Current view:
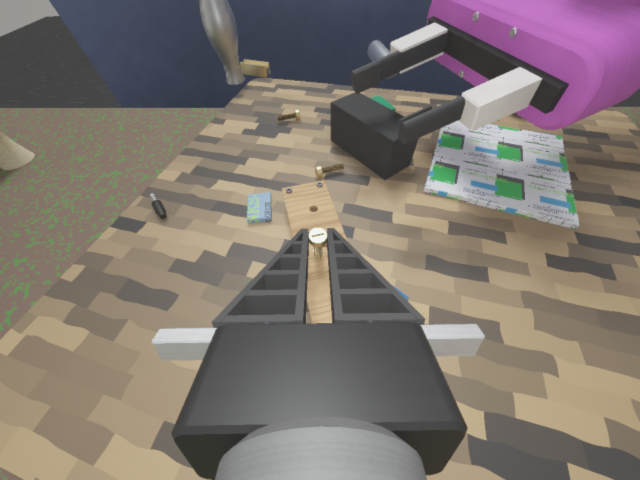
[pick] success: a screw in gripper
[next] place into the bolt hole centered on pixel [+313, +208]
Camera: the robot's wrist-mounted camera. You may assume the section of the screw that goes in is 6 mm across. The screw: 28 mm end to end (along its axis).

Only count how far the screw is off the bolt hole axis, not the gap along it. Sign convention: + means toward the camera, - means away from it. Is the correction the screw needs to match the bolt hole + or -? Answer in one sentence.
The correction is -.
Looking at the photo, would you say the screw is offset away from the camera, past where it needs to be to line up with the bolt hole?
No
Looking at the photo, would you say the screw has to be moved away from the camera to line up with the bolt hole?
Yes
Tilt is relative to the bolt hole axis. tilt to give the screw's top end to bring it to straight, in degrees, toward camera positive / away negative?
-6°
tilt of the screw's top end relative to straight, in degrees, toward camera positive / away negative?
+6°
